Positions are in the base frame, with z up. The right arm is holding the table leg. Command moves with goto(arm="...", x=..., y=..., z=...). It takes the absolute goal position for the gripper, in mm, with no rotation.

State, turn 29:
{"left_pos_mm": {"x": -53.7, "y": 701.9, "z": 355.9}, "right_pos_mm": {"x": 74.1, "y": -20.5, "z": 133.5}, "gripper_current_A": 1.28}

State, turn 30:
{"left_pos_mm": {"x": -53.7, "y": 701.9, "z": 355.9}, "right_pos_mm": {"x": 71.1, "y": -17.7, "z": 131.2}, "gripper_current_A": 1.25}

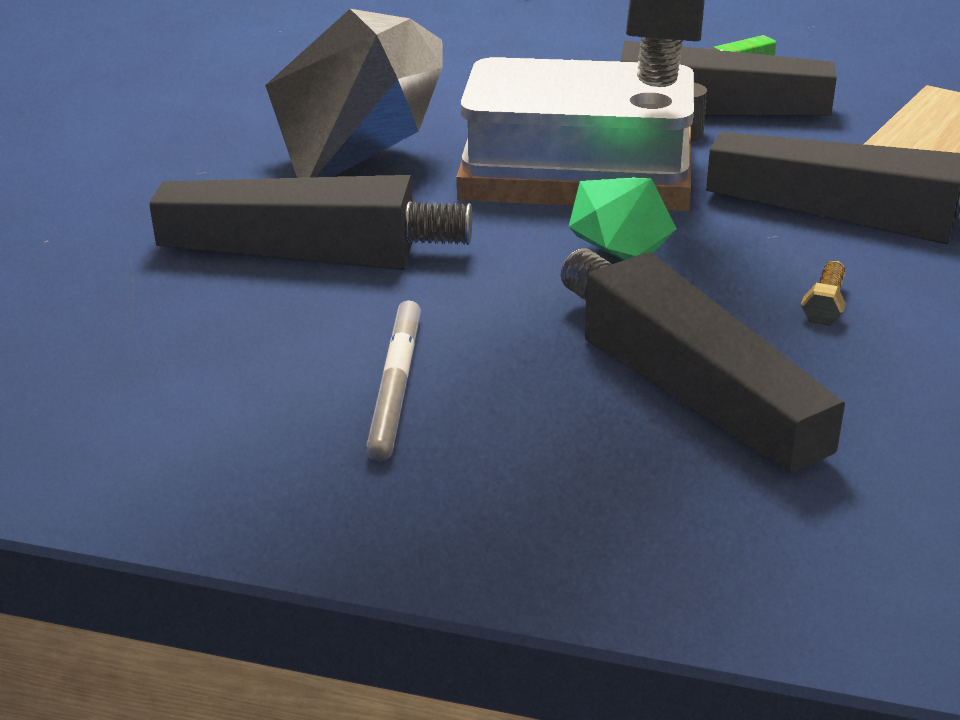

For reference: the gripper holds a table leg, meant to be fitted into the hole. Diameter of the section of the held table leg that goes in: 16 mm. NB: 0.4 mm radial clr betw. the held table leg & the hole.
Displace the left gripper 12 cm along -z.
goto(arm="left", x=-53.7, y=701.9, z=235.9)
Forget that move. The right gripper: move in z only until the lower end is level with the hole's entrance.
goto(arm="right", x=71.1, y=-17.7, z=117.3)
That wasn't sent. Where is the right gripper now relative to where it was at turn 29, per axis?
{"x": -3.0, "y": 2.8, "z": -2.3}
